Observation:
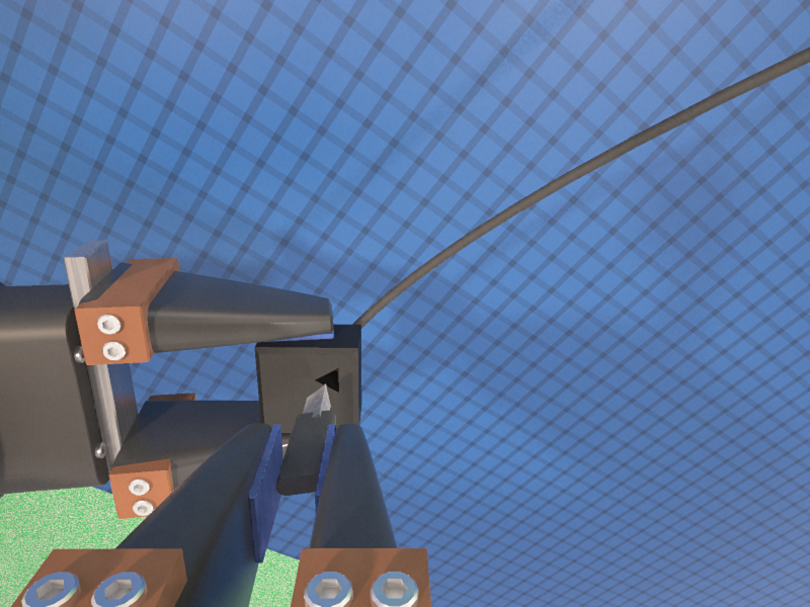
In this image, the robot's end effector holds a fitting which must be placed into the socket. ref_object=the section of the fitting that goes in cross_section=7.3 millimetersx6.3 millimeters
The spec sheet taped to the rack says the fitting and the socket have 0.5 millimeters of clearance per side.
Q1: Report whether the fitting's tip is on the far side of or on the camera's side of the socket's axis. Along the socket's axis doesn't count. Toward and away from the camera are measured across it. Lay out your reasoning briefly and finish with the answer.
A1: Tip at (321, 395), socket at (330, 380)
Gap along the axis ≈ 14.3 mm
Pushed straight in, it lands at (326, 372)
Its miss has a component of 7.3 px towards the camera
Scale that way ≈ 2.78 px/mm
Offset = 7.3 / 2.78 = 2.6 mm
Answer: Camera's side

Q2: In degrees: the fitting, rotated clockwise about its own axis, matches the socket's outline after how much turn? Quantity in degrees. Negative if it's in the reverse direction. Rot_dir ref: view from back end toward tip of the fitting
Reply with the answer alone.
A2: 10

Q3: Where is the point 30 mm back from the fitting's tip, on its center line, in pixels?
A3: (306, 459)

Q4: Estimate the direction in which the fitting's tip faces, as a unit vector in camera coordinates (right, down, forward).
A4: [-0.02, -0.36, 0.93]

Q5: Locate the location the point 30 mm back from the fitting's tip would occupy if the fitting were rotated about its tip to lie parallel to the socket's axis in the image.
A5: (306, 459)
